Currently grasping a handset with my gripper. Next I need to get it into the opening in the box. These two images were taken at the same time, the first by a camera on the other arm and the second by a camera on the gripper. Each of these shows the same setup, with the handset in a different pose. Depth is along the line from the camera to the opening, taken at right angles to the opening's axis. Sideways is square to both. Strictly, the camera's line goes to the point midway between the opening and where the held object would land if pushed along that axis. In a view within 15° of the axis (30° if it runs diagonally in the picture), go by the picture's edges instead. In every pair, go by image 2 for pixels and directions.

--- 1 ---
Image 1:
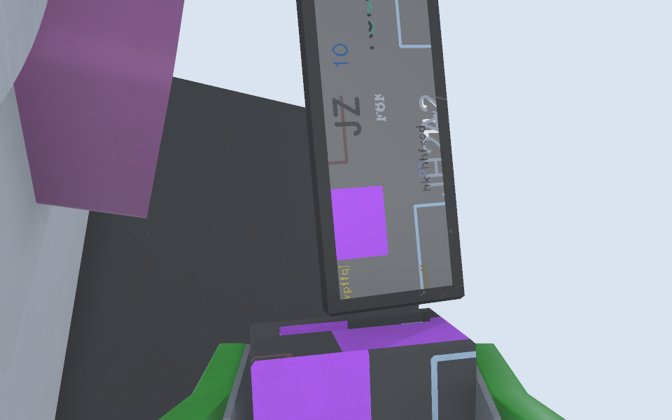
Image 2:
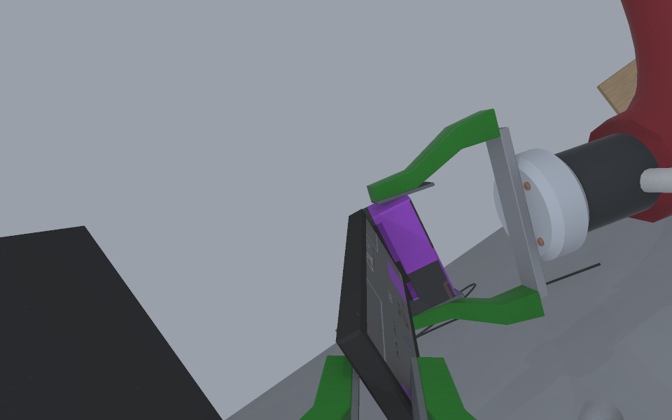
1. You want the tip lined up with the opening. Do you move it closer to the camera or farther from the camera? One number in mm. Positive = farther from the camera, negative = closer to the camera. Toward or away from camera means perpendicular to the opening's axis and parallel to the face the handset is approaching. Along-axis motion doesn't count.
+13.5

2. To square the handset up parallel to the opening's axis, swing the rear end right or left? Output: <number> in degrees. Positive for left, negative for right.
-6

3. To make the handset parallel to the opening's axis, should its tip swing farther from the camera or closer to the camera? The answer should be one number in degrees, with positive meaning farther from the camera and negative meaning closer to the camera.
+2

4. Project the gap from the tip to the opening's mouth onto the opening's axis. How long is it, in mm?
3.5 mm

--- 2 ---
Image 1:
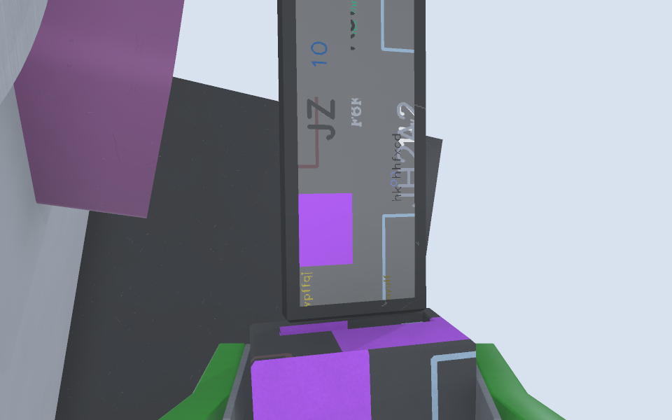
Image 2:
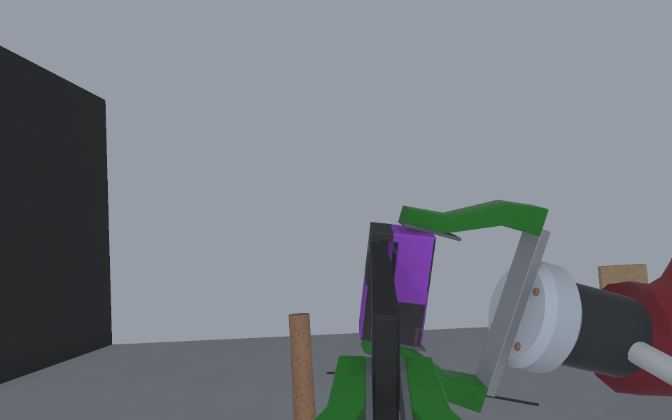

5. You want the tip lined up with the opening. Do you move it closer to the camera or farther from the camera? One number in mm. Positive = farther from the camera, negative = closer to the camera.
+1.4

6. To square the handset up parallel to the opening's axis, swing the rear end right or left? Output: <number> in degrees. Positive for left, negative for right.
-1

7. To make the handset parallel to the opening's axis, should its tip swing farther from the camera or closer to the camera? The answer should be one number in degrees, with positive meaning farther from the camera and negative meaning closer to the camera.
-2

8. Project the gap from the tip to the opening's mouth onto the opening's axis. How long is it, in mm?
1.8 mm

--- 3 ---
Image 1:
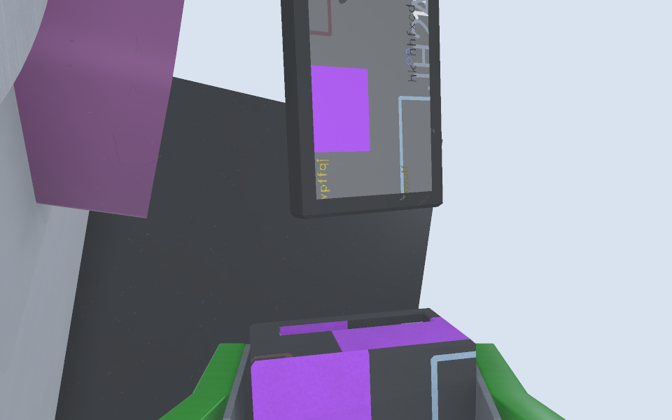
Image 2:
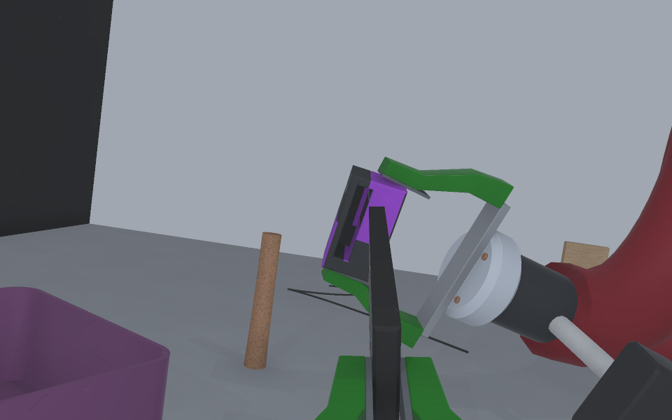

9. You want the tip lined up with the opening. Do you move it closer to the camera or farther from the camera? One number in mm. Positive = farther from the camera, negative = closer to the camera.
-1.6

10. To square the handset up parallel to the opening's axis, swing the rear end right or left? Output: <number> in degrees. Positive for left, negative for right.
0

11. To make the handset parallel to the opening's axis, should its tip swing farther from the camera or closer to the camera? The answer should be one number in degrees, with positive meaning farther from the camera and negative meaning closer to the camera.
0

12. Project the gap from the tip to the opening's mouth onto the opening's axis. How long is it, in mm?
36.3 mm

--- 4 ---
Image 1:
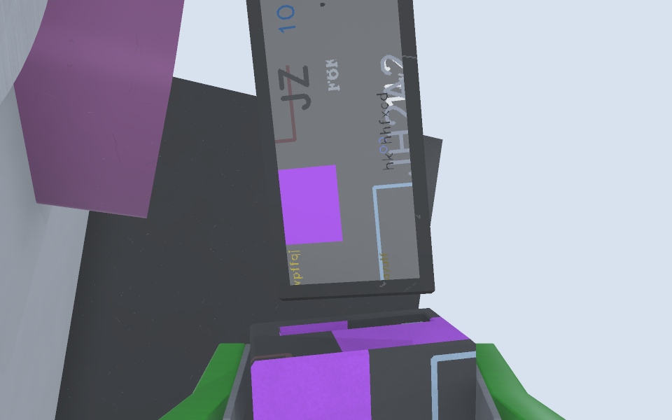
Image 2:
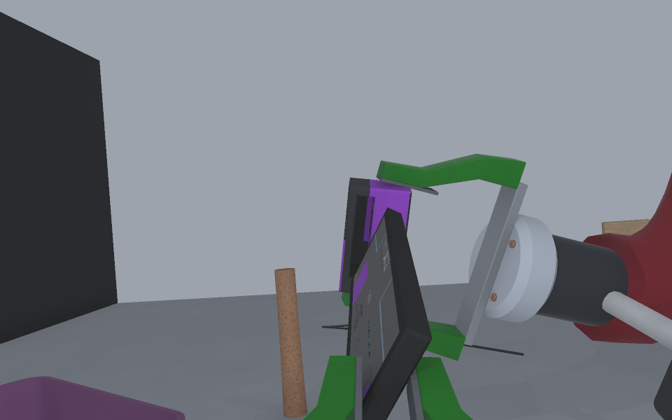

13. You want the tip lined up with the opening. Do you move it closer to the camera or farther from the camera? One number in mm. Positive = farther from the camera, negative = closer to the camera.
-2.1

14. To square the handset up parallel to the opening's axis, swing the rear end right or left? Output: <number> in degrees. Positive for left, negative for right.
0

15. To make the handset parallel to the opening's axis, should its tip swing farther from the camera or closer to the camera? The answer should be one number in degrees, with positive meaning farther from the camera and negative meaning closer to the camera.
+3

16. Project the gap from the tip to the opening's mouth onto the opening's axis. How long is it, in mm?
11.1 mm
